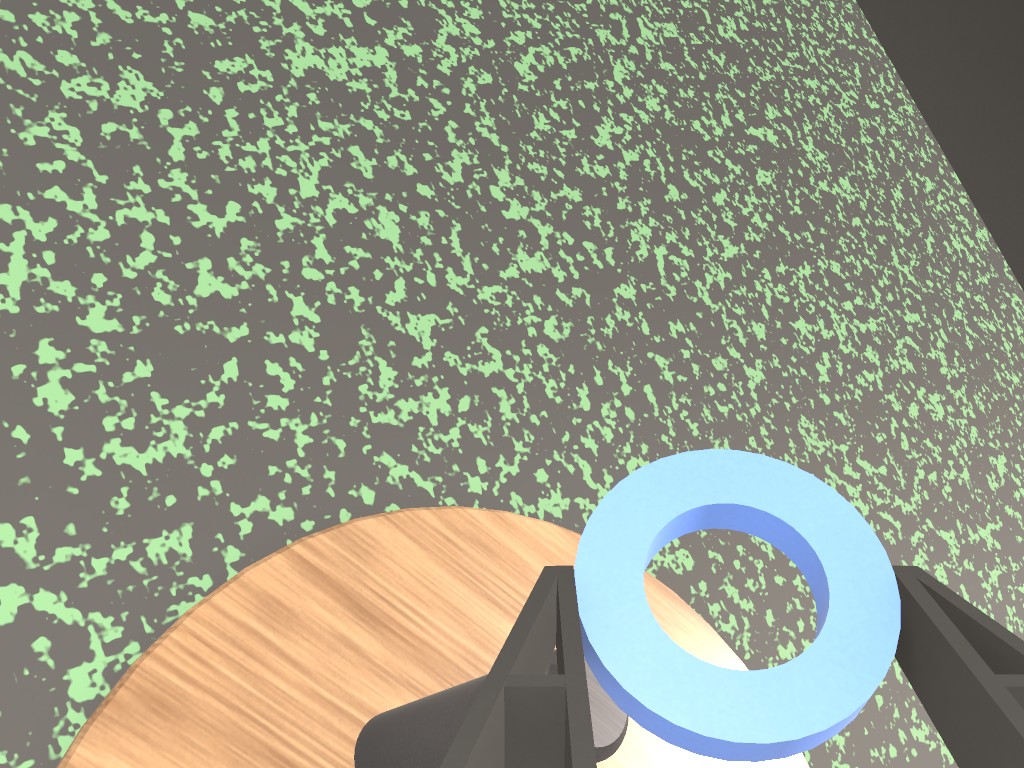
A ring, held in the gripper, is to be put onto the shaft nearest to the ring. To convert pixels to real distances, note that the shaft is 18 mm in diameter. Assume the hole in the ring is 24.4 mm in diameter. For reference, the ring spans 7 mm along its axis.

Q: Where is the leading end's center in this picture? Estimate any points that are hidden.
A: (727, 606)
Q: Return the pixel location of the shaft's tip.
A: (592, 699)
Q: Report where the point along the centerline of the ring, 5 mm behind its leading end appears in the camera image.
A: (733, 589)
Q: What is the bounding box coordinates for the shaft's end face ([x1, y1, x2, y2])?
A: [556, 654, 627, 746]
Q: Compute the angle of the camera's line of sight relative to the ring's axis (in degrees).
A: 28 deg
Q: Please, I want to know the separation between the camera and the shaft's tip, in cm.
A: 16.8 cm
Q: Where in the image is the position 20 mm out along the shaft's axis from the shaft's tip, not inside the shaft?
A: (682, 673)
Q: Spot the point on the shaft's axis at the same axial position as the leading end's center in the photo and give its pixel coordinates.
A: (732, 658)
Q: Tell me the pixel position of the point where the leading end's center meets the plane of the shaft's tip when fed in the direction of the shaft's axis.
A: (591, 653)
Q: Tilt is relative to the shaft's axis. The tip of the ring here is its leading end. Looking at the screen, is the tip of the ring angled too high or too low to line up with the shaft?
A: Too low
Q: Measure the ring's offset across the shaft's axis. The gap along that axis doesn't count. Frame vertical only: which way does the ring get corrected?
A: Toward the bottom
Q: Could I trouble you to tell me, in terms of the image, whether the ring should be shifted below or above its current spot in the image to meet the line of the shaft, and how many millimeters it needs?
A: Below, 6.7 mm
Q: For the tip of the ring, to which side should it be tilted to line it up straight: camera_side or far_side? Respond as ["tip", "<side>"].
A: ["tip", "camera_side"]
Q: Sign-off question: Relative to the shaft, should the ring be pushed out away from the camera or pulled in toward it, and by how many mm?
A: In toward the camera, 2.7 mm
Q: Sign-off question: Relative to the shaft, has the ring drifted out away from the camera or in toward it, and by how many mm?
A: Out away from the camera, 2.7 mm
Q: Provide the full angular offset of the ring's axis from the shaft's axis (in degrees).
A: 36 deg
